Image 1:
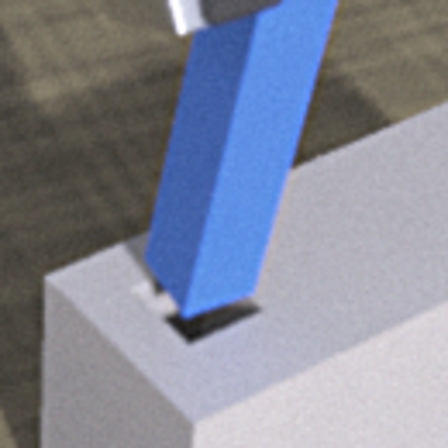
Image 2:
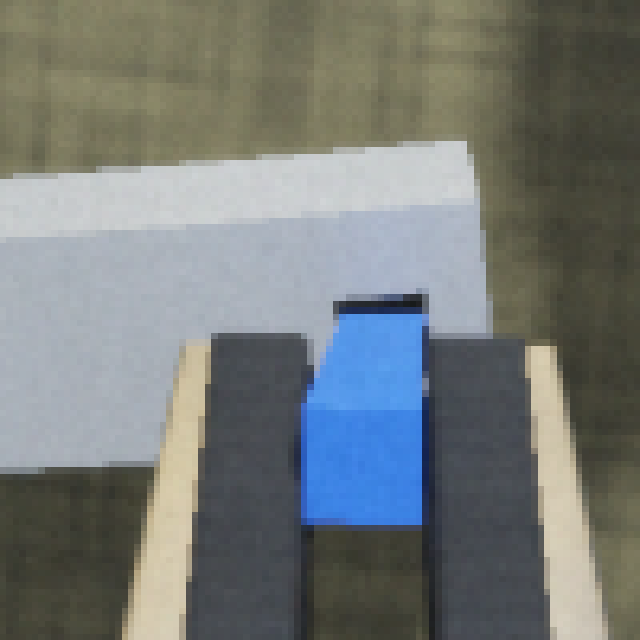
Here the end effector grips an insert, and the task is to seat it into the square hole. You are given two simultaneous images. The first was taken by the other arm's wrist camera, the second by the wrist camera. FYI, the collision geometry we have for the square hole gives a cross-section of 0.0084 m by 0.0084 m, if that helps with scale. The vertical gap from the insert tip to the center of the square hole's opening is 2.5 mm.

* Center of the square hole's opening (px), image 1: (199, 299)
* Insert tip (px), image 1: (198, 276)
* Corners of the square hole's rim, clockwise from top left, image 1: (134, 289), (208, 257), (263, 308), (189, 342)
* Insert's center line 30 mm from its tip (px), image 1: (259, 35)
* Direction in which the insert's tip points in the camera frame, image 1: [-0.13, 0.64, 0.76]
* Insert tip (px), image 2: (382, 353)
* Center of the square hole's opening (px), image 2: (382, 342)
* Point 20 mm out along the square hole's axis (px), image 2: (381, 412)
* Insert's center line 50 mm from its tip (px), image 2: (364, 456)
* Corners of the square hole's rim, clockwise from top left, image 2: (332, 303), (424, 294), (432, 381), (342, 389)
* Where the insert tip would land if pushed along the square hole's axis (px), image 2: (383, 345)
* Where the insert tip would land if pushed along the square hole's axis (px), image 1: (197, 297)

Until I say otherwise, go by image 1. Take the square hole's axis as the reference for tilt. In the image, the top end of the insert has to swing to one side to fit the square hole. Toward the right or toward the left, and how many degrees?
Toward the left, 6°

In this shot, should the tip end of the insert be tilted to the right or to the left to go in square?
It should be tilted to the right.

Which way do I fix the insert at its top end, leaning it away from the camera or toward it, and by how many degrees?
Away from the camera, 7°

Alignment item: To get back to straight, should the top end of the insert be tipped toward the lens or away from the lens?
The top end should be tipped 7° away from the lens.

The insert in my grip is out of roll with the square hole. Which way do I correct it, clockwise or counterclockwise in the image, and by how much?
Counterclockwise, by 6°.
